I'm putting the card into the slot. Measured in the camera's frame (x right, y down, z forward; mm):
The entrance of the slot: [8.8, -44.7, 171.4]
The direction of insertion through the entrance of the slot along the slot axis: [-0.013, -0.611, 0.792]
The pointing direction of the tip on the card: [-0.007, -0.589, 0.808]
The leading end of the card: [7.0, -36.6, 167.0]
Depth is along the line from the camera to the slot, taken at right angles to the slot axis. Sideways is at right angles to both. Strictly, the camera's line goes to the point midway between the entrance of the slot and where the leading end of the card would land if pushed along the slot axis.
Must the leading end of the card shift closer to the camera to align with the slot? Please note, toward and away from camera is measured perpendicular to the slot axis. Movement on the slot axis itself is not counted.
yes
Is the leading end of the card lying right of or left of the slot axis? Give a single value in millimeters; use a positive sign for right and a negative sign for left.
-2.4
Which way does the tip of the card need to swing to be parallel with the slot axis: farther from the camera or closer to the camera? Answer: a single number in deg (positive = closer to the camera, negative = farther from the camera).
2
